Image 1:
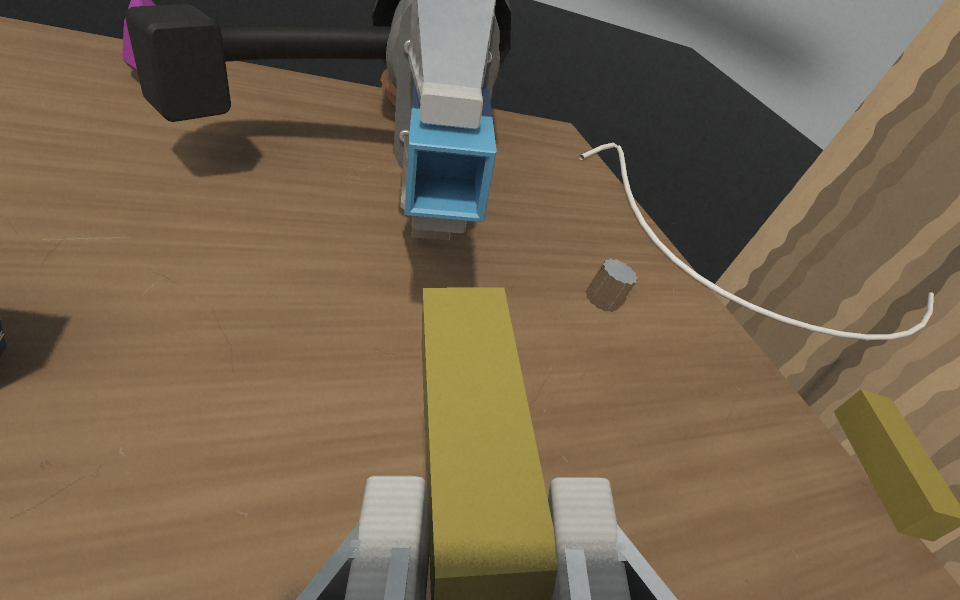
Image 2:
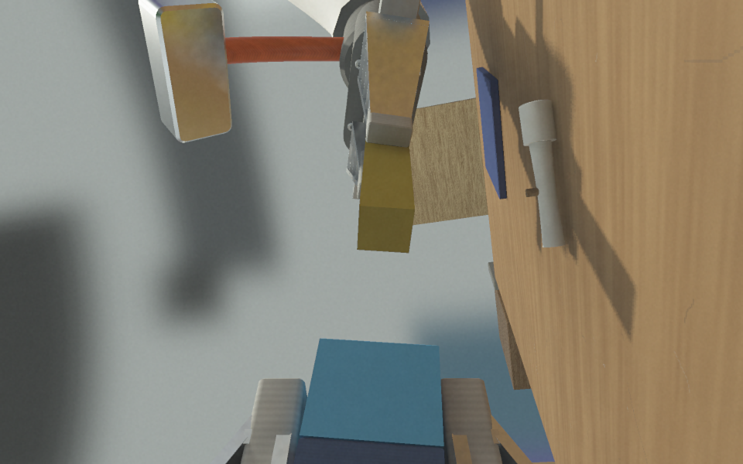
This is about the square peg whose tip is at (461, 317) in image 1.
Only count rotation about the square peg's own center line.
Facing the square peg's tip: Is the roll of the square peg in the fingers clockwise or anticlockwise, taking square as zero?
Anticlockwise
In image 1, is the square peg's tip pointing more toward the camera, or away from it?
Away
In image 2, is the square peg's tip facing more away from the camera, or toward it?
Toward
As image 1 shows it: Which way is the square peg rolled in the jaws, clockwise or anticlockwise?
Clockwise
